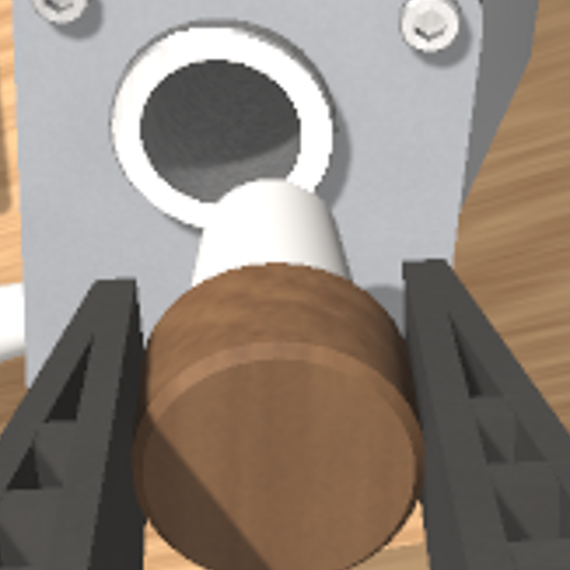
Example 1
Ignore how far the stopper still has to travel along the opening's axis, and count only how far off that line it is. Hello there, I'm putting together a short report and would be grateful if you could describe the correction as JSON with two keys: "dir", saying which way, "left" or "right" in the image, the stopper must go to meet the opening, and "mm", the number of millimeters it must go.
{"dir": "left", "mm": 7}
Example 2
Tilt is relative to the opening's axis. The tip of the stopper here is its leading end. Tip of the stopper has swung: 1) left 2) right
1
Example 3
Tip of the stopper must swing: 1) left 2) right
2
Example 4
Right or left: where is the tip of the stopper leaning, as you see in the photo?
left
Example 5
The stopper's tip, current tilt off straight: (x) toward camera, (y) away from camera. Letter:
y
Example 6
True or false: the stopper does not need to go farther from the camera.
True
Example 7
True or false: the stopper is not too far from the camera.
False
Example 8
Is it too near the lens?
No
